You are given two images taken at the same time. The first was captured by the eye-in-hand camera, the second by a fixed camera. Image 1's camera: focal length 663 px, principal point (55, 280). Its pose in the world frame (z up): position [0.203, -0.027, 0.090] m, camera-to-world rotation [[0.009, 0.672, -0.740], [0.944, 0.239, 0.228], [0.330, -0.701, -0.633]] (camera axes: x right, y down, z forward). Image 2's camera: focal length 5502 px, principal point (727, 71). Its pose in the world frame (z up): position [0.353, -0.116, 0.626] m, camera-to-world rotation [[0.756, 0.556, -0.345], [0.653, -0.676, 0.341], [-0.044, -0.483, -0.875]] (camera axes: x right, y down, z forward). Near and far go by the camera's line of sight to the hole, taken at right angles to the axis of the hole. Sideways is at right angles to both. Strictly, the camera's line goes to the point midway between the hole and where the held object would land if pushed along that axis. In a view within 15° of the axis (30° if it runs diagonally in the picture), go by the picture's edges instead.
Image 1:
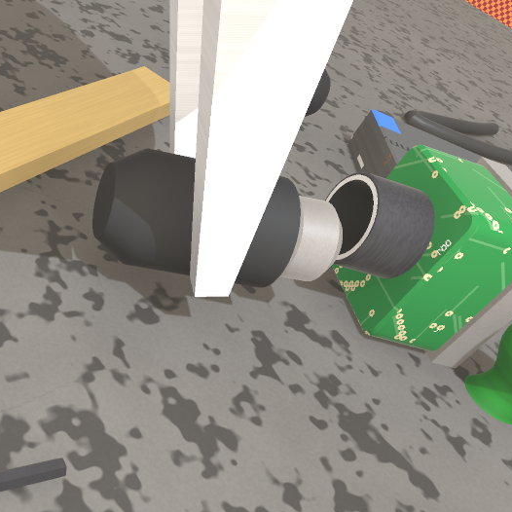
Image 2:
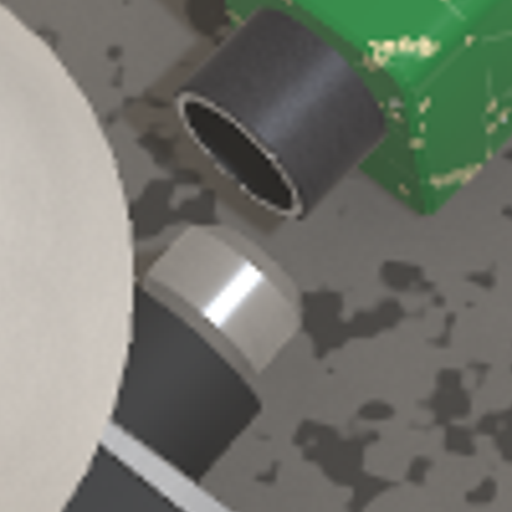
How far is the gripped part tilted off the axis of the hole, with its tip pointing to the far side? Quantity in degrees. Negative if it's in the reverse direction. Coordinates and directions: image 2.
-4
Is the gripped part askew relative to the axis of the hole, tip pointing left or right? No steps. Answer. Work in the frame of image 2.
left
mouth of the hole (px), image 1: (345, 217)
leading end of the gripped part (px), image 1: (324, 243)
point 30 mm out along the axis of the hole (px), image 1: (235, 183)
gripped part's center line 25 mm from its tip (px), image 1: (223, 223)
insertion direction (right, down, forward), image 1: [0.94, 0.24, 0.23]
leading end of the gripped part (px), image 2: (258, 260)
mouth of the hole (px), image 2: (239, 155)
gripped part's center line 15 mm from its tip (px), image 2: (178, 350)
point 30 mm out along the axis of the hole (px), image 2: (72, 321)
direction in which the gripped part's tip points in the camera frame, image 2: [0.63, -0.73, 0.27]
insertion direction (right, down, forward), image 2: [0.65, -0.68, 0.34]
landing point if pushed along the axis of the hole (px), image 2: (306, 212)
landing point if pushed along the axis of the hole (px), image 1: (356, 252)
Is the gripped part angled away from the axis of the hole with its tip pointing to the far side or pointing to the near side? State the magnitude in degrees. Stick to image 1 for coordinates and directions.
near side, 2 degrees
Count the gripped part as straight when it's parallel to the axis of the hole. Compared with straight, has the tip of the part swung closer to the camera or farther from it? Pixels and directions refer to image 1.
closer
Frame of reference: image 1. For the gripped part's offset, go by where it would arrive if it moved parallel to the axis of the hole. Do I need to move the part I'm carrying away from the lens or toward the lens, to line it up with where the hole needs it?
I need to move it away from the lens.
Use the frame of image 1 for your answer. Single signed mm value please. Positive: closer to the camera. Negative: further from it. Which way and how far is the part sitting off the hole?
8.9
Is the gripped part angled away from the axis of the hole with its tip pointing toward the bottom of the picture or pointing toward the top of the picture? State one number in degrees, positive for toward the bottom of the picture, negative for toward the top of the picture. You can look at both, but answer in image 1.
-5
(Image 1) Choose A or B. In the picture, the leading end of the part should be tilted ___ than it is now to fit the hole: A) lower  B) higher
A
